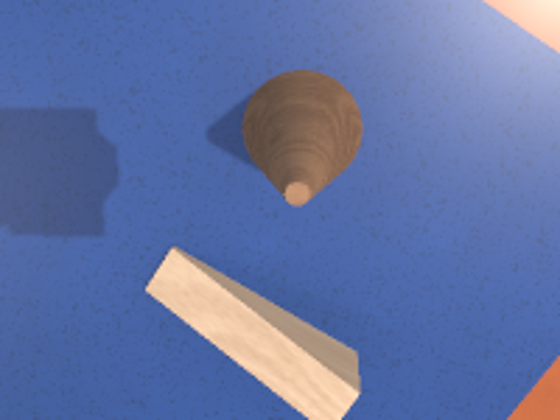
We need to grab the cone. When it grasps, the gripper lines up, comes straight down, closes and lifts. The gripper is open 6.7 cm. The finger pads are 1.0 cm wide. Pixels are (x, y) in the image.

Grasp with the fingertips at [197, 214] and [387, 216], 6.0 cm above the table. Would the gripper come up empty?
Yes.
